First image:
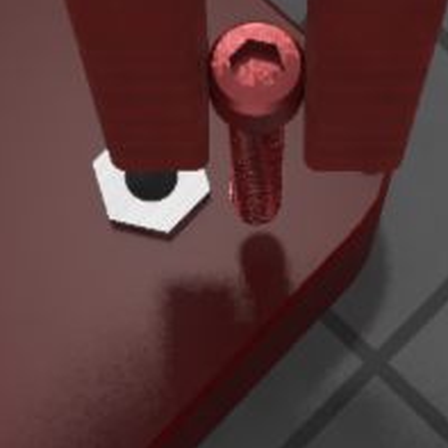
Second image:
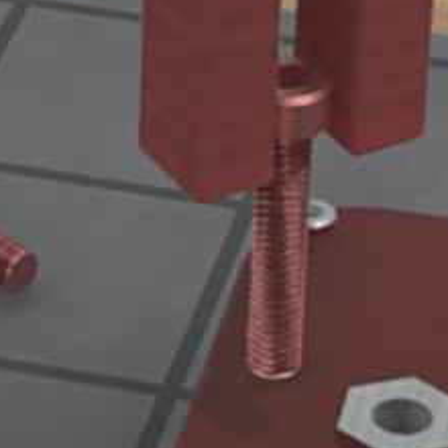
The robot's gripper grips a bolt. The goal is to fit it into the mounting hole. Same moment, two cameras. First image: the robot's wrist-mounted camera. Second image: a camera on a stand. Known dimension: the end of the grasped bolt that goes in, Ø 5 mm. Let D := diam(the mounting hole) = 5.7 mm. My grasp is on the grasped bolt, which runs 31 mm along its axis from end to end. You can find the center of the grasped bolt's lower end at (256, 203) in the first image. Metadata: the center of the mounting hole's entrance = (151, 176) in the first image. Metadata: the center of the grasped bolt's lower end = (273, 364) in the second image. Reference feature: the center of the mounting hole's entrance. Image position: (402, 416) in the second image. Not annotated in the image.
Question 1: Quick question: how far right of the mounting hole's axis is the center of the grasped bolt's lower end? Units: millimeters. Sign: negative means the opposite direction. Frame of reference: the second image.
-12.0

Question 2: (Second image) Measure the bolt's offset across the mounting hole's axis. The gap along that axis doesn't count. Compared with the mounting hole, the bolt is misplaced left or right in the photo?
Left

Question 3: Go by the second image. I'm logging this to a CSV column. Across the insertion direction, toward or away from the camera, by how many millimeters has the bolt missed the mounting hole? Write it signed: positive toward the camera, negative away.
2.0

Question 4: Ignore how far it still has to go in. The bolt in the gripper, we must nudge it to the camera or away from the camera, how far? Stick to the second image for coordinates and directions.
Away from the camera, 2.0 mm.

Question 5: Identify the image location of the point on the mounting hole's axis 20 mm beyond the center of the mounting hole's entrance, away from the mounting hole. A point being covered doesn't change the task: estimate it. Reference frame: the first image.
(134, 96)

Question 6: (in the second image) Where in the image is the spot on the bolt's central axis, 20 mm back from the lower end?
(282, 180)

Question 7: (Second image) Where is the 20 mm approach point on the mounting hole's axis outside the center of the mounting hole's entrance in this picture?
(414, 235)

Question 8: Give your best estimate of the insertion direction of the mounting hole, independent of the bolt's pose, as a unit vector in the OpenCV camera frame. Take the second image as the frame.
[-0.03, 0.86, 0.51]

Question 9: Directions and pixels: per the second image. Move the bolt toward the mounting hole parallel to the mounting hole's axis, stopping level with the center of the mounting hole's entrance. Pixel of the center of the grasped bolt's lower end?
(270, 421)

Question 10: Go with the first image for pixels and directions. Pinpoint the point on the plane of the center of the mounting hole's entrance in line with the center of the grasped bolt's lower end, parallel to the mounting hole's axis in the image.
(256, 223)

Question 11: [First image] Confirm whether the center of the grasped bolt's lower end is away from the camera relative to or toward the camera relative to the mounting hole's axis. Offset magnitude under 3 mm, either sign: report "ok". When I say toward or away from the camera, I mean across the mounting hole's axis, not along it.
Toward

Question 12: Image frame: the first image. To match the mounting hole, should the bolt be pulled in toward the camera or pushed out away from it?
Pushed out
